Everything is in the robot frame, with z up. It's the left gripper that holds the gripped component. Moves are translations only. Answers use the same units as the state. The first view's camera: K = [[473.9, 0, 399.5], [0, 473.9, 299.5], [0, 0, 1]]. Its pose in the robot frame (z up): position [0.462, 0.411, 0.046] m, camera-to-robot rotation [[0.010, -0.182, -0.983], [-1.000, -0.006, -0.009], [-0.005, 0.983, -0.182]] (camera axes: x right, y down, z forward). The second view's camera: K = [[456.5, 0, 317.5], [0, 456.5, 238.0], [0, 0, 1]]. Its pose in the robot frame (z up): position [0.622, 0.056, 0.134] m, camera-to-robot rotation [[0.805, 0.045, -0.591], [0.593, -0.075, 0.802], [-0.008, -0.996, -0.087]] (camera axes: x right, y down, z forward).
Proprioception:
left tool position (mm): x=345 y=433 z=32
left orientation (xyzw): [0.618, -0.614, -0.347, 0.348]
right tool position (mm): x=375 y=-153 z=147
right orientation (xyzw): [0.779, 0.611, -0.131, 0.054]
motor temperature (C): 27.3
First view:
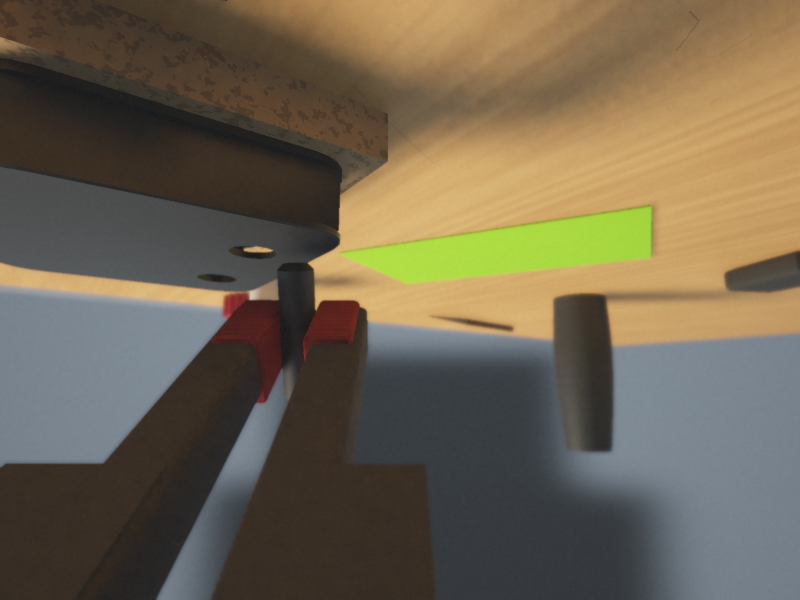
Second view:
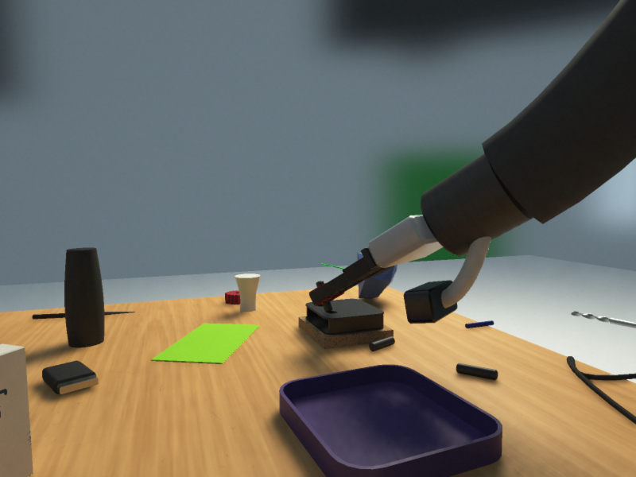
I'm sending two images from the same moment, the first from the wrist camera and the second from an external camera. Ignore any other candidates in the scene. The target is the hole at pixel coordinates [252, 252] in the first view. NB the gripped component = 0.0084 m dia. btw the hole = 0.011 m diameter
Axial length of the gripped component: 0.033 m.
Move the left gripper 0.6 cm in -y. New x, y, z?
x=345 y=427 z=32

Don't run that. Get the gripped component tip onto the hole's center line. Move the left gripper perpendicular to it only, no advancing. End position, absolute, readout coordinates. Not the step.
x=341 y=444 z=32
